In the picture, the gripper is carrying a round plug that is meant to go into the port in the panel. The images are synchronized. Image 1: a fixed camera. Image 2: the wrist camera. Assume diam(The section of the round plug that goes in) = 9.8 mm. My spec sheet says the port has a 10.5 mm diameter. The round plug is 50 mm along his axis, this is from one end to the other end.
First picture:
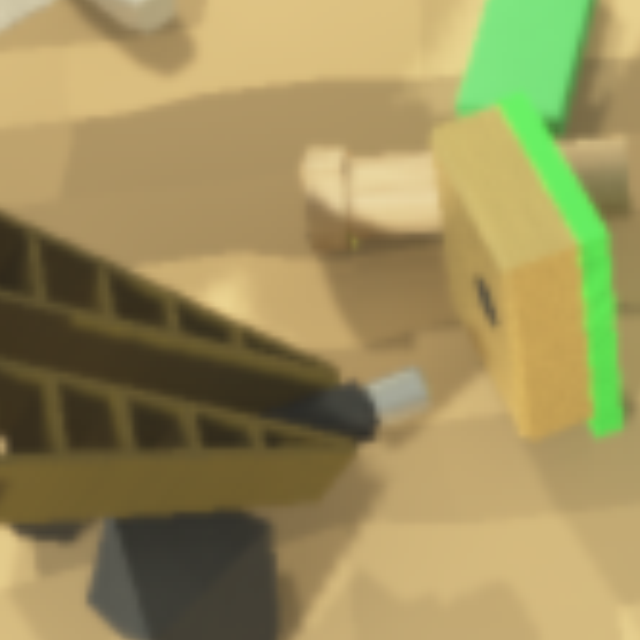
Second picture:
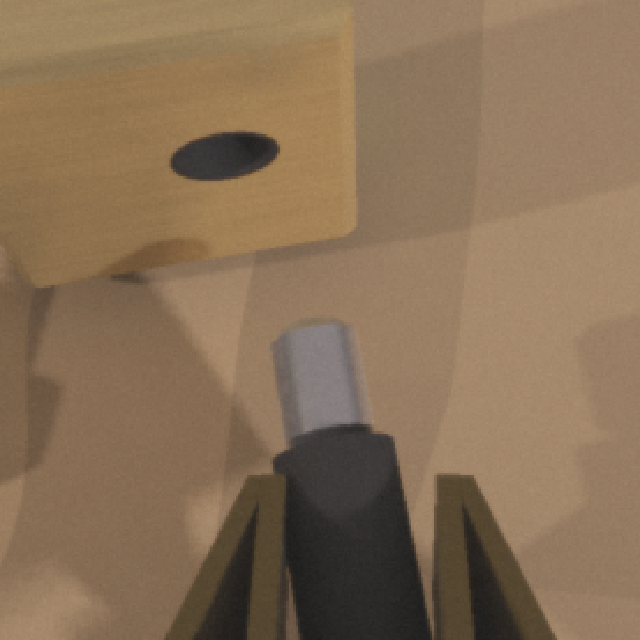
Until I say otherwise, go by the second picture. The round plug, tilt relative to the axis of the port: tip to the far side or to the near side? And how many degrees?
0°
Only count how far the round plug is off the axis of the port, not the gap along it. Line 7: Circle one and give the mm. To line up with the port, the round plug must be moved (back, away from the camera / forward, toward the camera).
Forward, toward the camera, 11.6 mm
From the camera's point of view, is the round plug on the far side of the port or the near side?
The far side
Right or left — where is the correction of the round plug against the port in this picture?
Left
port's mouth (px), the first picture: [486, 300]
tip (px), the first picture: [427, 385]
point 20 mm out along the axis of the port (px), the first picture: [397, 333]
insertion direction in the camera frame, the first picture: [0.91, -0.33, 0.25]
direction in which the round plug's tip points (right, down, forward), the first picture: [0.91, -0.33, 0.25]
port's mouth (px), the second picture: [224, 156]
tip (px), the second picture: [311, 327]
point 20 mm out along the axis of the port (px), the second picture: [251, 331]
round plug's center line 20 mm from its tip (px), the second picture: [343, 507]
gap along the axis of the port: 16.9 mm
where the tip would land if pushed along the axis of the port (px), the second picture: [287, 189]
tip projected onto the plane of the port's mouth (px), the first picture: [502, 357]
